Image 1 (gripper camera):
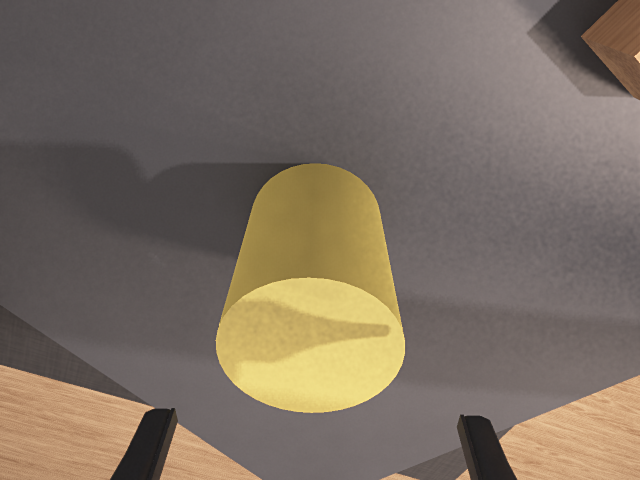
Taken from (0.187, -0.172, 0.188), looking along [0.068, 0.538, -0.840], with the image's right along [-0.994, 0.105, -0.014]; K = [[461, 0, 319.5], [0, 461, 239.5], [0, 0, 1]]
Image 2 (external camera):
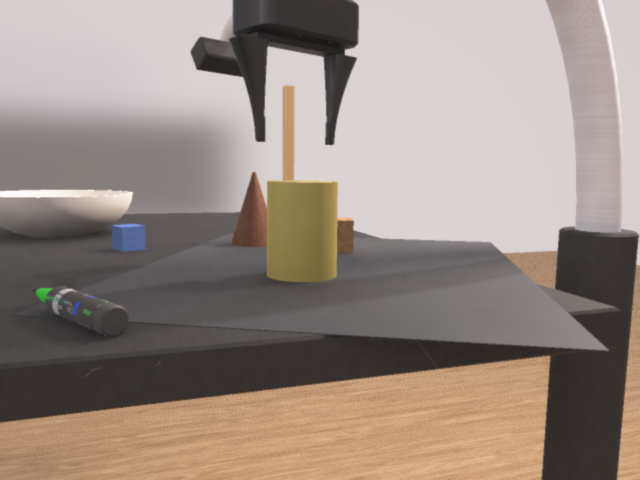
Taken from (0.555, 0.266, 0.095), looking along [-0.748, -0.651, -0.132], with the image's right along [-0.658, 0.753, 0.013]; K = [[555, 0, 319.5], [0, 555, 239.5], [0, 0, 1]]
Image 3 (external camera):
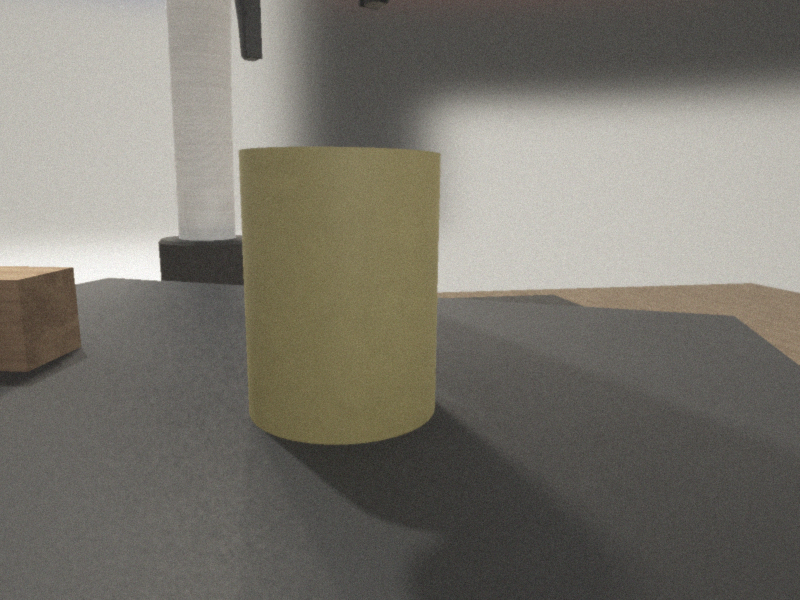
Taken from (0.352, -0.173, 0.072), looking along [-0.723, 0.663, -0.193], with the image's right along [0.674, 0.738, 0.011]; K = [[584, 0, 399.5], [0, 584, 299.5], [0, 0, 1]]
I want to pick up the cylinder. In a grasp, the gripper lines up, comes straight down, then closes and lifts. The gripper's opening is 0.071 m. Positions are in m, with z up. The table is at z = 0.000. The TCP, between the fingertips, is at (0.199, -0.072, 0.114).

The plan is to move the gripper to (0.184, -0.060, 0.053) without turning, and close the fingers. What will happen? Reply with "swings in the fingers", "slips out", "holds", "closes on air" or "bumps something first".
bumps something first

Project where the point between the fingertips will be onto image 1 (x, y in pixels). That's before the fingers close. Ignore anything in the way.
(362, 292)

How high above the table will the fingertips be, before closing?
0.053 m

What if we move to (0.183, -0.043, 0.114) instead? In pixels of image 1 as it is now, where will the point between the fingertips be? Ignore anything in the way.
(384, 478)
